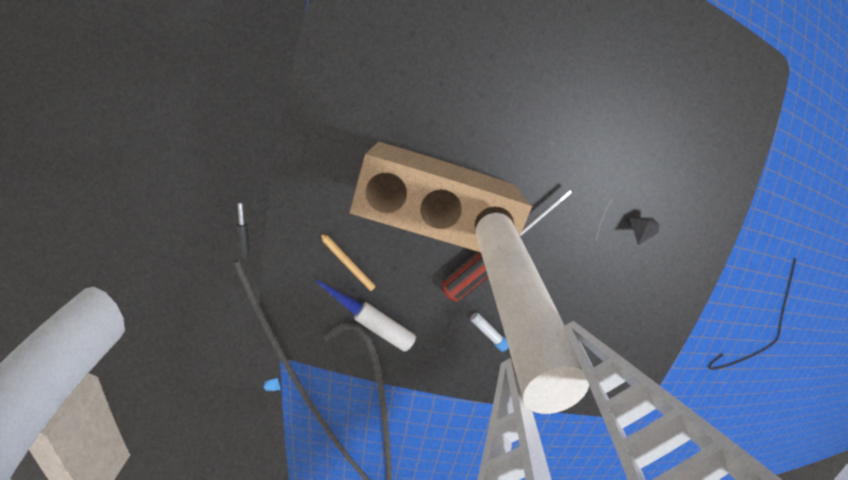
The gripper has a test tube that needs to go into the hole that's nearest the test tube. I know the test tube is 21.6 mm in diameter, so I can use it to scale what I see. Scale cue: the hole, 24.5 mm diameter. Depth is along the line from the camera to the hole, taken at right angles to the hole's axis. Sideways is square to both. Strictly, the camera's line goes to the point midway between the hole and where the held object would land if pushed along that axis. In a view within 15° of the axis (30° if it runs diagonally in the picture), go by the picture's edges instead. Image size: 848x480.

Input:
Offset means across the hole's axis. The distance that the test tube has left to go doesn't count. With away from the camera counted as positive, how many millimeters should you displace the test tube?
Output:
3.1 mm
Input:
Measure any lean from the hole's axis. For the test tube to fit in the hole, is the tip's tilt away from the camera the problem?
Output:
No
